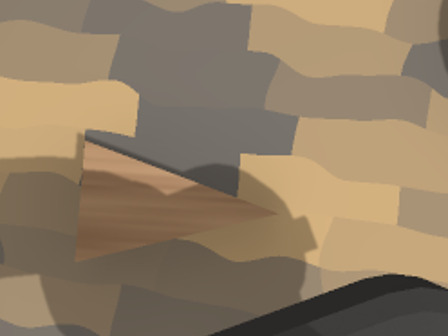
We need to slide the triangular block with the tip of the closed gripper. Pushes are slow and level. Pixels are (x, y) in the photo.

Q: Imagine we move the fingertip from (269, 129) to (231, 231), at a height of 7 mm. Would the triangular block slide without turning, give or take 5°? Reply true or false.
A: false

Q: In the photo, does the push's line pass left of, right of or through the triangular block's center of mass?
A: Right of it

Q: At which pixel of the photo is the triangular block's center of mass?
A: (150, 204)

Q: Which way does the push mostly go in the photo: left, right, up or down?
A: down
